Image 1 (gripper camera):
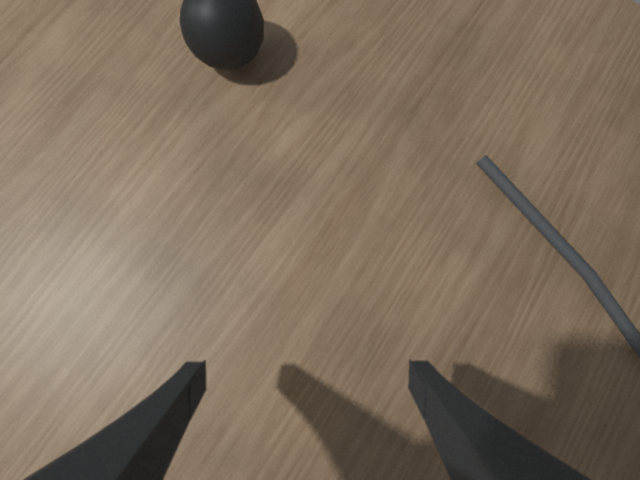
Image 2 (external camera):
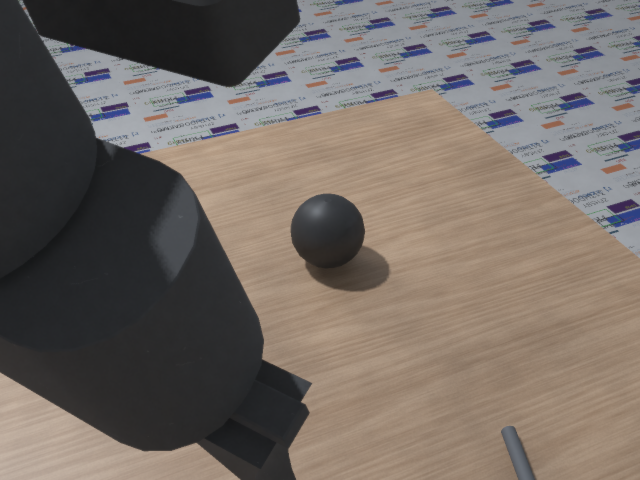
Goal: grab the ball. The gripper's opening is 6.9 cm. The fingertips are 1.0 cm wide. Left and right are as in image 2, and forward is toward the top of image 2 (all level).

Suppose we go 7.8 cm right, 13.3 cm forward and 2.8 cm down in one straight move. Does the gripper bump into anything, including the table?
Yes
